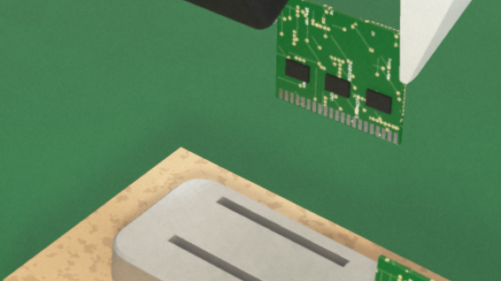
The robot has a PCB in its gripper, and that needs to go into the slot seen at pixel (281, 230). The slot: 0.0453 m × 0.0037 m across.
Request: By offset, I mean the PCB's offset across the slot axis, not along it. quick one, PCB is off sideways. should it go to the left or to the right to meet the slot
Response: to the left
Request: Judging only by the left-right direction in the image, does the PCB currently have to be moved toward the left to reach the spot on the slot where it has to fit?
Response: Yes
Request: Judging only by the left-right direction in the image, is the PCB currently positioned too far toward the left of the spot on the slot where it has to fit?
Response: No
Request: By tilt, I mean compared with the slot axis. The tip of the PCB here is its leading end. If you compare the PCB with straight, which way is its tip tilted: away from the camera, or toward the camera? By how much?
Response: Toward the camera, 2 degrees
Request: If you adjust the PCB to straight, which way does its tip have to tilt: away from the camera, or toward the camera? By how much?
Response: Away from the camera, 2 degrees
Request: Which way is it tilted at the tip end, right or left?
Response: right
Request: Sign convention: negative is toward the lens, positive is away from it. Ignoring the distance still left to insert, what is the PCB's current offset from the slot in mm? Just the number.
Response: 19.0
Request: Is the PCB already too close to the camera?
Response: No
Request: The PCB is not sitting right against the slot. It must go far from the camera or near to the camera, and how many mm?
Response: Near to the camera, by 19.0 mm.
